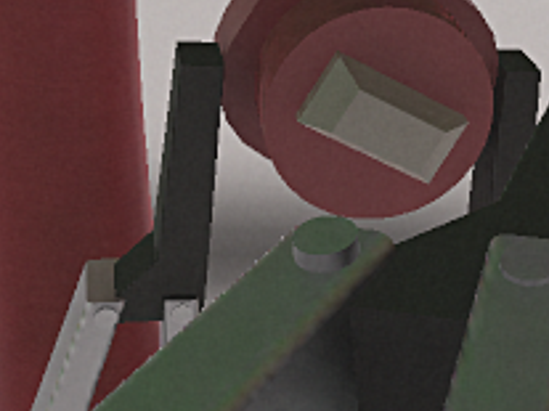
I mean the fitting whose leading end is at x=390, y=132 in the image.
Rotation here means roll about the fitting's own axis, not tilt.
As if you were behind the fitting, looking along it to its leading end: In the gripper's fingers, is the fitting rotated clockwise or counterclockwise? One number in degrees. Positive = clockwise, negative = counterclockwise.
-26

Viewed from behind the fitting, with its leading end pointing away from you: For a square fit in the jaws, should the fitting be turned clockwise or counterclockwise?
clockwise

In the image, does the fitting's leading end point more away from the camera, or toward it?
toward
